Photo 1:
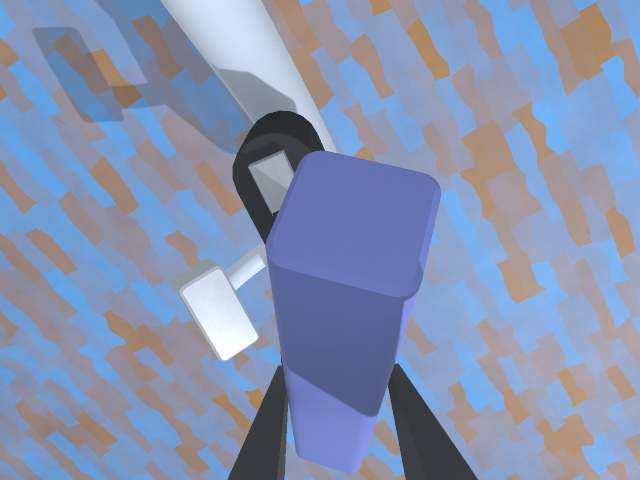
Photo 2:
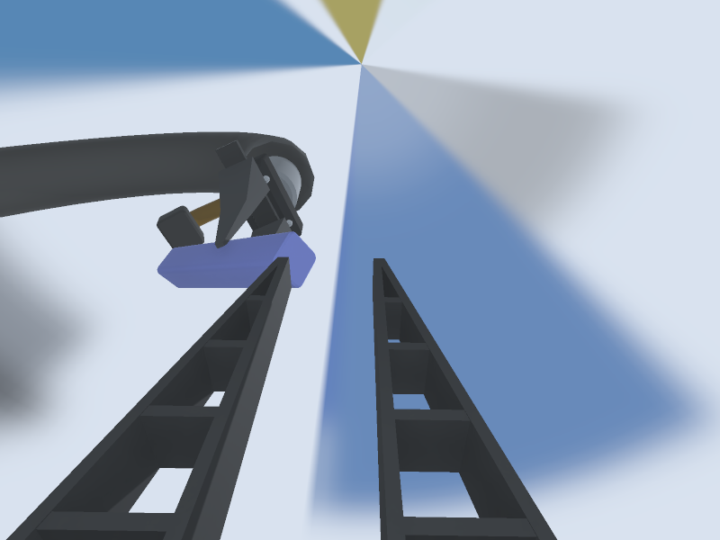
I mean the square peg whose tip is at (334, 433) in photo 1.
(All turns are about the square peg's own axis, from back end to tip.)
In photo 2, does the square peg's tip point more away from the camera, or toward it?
toward
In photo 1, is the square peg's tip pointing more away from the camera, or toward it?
away
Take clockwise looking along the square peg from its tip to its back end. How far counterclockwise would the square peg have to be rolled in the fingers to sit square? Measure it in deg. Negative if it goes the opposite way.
-18
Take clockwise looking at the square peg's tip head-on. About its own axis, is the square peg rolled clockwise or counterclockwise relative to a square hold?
counterclockwise
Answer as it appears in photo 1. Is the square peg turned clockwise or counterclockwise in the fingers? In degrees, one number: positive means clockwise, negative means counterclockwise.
+18
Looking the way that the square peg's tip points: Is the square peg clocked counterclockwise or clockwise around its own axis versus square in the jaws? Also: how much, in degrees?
clockwise, 18°
